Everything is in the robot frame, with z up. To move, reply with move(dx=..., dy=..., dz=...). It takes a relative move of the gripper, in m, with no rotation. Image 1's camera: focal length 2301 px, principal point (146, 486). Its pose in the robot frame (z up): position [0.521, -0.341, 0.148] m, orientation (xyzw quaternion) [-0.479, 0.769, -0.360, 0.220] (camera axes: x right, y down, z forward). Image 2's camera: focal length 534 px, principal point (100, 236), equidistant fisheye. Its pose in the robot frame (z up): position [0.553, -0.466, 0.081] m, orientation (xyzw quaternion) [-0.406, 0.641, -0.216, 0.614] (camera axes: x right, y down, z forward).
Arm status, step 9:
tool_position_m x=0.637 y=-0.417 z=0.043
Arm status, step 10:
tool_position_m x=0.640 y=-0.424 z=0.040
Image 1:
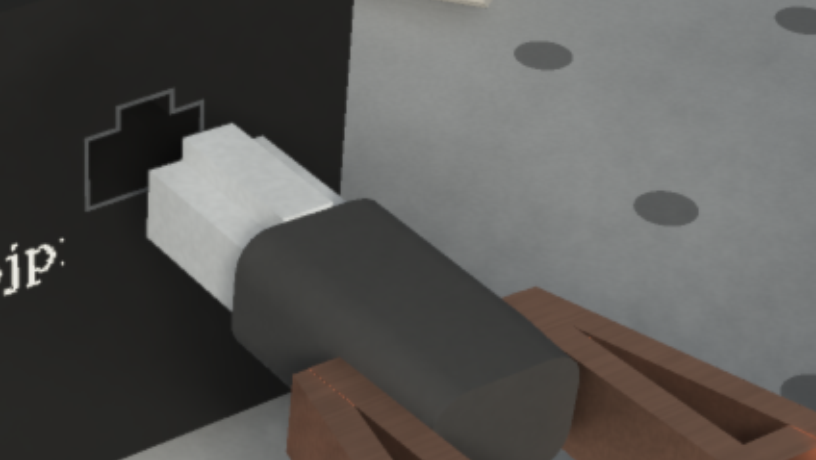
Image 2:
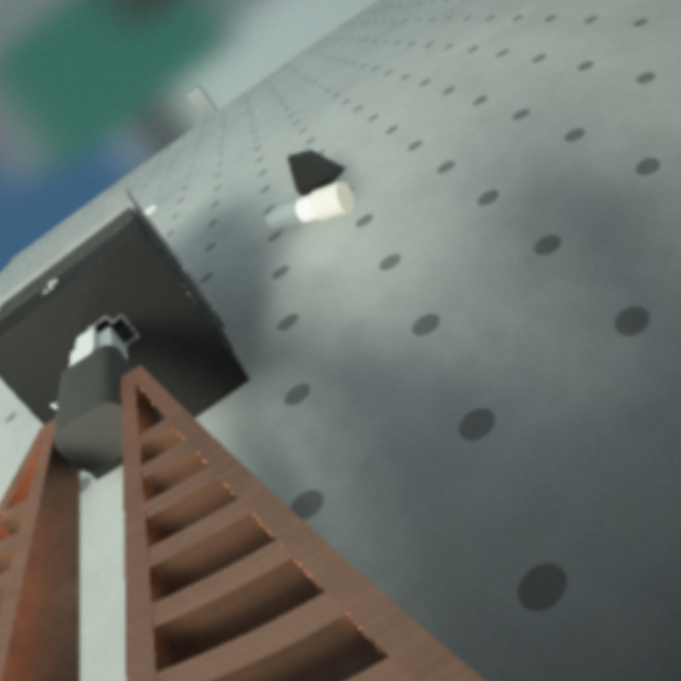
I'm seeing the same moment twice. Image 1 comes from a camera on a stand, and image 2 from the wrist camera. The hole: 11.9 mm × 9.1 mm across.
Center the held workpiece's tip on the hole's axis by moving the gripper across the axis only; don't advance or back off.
move(dx=0.000, dy=-0.001, dz=-0.004)
